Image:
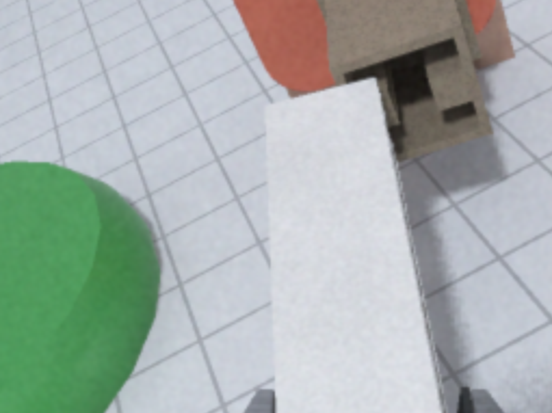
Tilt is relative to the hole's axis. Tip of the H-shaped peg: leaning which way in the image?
Left

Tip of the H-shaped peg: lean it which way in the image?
Right

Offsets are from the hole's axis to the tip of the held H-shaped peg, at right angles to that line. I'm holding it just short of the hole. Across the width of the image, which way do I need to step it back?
To the right.

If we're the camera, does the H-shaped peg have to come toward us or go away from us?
toward us

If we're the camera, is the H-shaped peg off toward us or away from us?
away from us

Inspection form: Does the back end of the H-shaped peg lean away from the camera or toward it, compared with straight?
The back end leans 1.6° away from the camera.

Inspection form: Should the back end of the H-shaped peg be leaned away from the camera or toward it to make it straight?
The back end should be leaned 1.6° toward the camera.

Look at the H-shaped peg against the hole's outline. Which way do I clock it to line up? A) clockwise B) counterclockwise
B

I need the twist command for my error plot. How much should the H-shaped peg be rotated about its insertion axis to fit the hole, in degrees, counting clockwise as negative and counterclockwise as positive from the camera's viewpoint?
5.6°

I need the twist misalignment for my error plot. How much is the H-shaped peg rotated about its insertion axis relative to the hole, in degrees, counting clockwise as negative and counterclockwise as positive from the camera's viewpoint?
-5.6°
